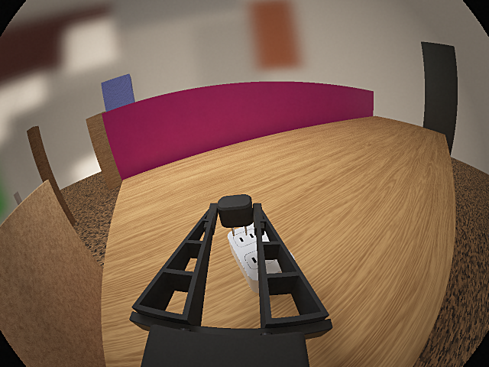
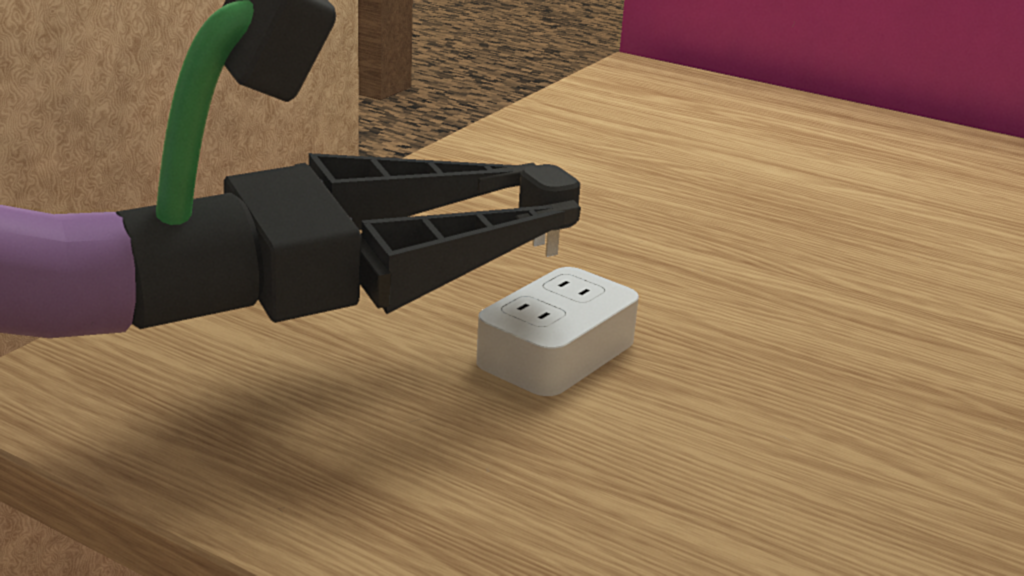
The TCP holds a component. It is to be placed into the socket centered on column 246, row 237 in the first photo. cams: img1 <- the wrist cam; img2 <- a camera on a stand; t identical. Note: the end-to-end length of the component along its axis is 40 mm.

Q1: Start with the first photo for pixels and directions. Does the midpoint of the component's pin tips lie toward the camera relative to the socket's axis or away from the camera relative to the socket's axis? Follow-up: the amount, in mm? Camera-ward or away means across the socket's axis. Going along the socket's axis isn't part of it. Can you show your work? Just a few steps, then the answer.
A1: The first photo: tip at (240,233), socket at (246,237)
The second photo: tip at (545,250), socket at (573,288)
Let g be the gap along the axis, d the offset away from the first photo's camera, and s the offset to the right in the first photo
s ≈ -5.9 mm
In the first photo it looks 4.7 mm out along the axis: 0.71 g + 0.7 d + 0.01 s = 4.7
In the second photo it looks -15.8 mm across the axis (right is positive): 0.75 d + 0.66 s = -15.8
Solving: g = 22.4 mm, d = -15.9 mm
=> 15.9 mm toward

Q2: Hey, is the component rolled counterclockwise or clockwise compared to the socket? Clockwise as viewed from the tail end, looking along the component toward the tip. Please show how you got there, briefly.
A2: Across its tip, its midline runs from (233,234) to (247,233)
Matched to the socket, that would run from (233,236) to (246,231)
So it's rolled about 23° clockwise
=> clockwise

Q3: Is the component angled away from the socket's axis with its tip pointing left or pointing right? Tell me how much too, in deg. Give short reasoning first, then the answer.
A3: Tip at (240,233)
30 mm back along its center line: (235,209)
If it were straight, that would be at (235,209)
The difference has a component of 0.0 px left
At about 1.11 px/mm, that's 0.0 / 1.11 = 0.0 mm
Its tail end leans asin(0.0 / 30) = 0° that way
=> 0 degrees

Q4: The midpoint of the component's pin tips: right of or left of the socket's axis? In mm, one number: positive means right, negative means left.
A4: -5.9
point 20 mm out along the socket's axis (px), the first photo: (244,224)
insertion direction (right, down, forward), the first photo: [0.12, 0.88, 0.46]
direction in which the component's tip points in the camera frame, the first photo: [0.12, 0.88, 0.46]
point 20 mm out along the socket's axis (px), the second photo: (576,252)
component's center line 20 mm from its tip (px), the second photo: (547,213)
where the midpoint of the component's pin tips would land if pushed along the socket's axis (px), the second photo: (542,290)
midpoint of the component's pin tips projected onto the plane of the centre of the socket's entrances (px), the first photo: (243,248)

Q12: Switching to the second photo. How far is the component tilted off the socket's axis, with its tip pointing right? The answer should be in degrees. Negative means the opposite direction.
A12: 0
